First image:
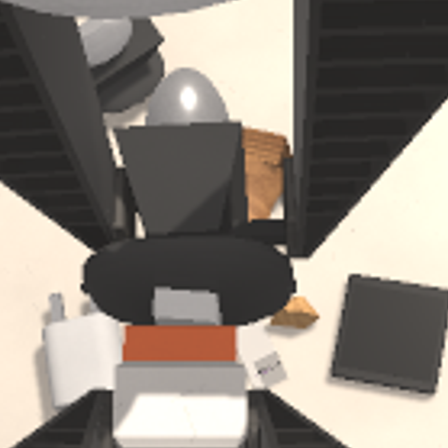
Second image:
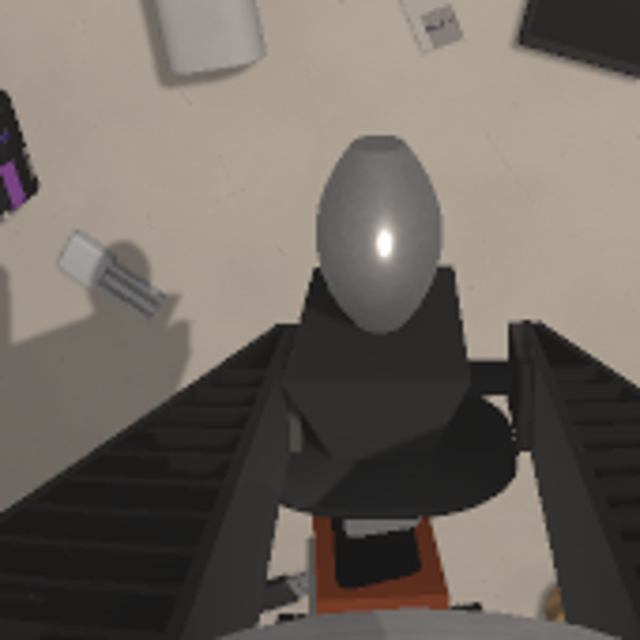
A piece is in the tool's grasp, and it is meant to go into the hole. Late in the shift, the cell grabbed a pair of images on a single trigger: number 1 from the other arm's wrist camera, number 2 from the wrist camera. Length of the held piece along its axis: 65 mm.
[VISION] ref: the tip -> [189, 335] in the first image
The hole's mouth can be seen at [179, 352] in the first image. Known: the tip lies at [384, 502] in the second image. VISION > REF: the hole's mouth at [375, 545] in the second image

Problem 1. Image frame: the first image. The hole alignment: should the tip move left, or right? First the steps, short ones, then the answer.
Tip at [189, 335], hole at [179, 352]
Gap along the axis ≈ 5.6 mm
Pushed straight in, it lands at [189, 360]
Its miss has a component of 9.8 px right
Scale that way ≈ 4.72 px/mm
Offset = 9.8 / 4.72 = 2.1 mm
Answer: left
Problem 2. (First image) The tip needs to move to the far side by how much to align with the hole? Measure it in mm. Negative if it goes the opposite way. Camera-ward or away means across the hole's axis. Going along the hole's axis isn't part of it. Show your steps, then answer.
The first image: tip at [189, 335], hole at [179, 352]
The second image: tip at [384, 502], hole at [375, 545]
Let g be the gap along the axis, d the offset away from the first image's camera, and s the offset to the right in the first image
s ≈ 2.1 mm
In the first image it looks 3.5 mm out along the axis: 0.95 g - 0.31 d = 3.5
In the second image it looks 7.8 mm out along the axis: 0.85 g + 0.53 d + 0.03 s = 7.8
Solving: g = 5.5 mm, d = 5.7 mm
Answer: -5.7
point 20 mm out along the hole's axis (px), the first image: [179, 264]
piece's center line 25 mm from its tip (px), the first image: [189, 231]
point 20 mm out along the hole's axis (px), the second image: [373, 445]
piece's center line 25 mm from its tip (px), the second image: [381, 375]
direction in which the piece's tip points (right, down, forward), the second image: [0.01, 0.99, 0.17]
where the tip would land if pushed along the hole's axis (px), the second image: [385, 529]
